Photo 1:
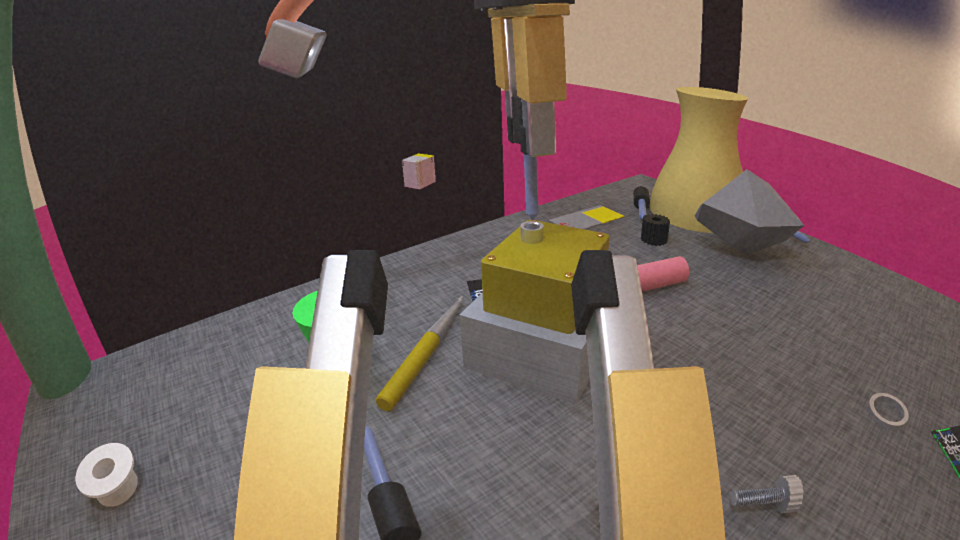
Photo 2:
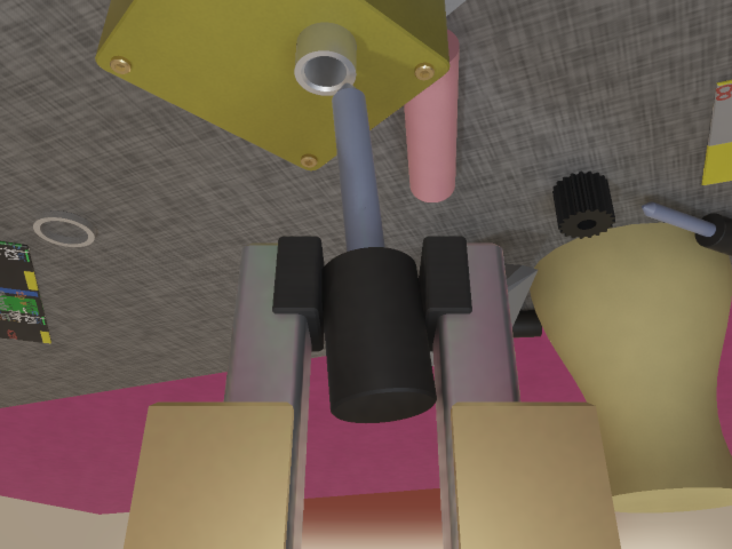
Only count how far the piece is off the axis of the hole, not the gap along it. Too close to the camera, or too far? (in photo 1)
Too far.

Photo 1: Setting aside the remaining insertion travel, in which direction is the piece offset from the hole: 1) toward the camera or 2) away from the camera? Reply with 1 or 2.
2

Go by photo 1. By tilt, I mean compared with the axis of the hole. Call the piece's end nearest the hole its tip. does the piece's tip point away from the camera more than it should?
no

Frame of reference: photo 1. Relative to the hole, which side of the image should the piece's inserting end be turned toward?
Left

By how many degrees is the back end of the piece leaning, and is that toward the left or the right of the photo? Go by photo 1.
2.0°, toward the left.

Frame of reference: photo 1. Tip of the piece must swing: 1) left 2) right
1
